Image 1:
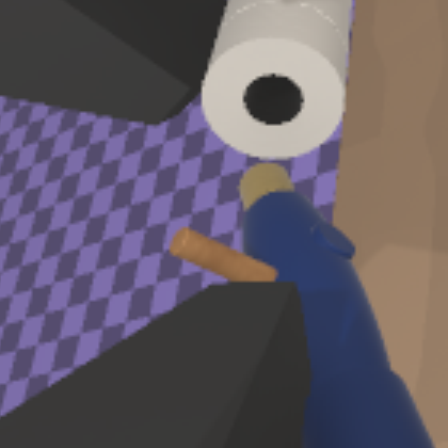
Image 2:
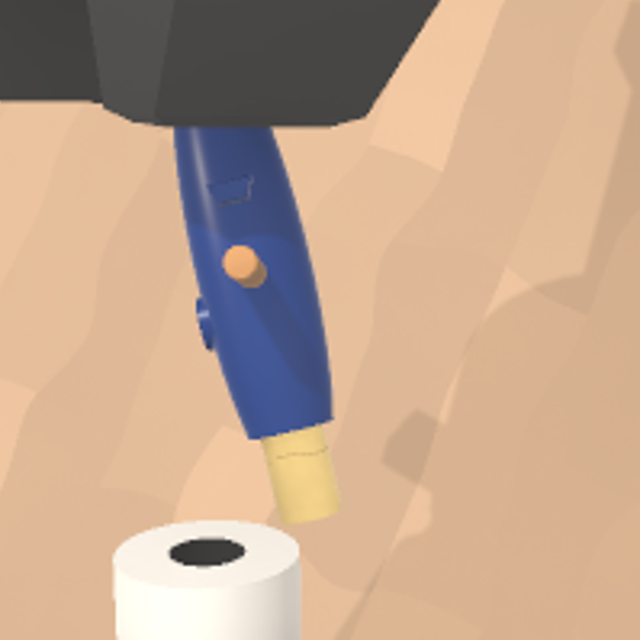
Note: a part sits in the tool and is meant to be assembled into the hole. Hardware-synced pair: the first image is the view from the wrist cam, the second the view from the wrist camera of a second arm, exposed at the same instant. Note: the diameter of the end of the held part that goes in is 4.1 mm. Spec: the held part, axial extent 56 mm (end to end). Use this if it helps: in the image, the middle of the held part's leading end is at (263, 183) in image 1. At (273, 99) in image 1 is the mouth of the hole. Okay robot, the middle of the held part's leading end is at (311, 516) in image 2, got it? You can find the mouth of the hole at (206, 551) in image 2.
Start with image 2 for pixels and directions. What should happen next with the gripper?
Tilt the part's rear end 12 degrees right and 13 degrees towards the camera, pivoting on its tip. Move the part 6.5 mm left and 3.7 mm towards the camera. Then push it straight in.
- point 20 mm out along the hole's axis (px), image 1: (243, 263)
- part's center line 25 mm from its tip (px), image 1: (344, 391)
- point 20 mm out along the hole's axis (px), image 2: (196, 217)
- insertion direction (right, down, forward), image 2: [0.02, 0.99, 0.17]
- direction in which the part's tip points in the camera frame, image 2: [0.23, 0.97, -0.04]
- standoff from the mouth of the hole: 0.7 mm
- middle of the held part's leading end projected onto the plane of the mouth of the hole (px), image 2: (311, 527)
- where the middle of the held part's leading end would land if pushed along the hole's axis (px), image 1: (264, 178)
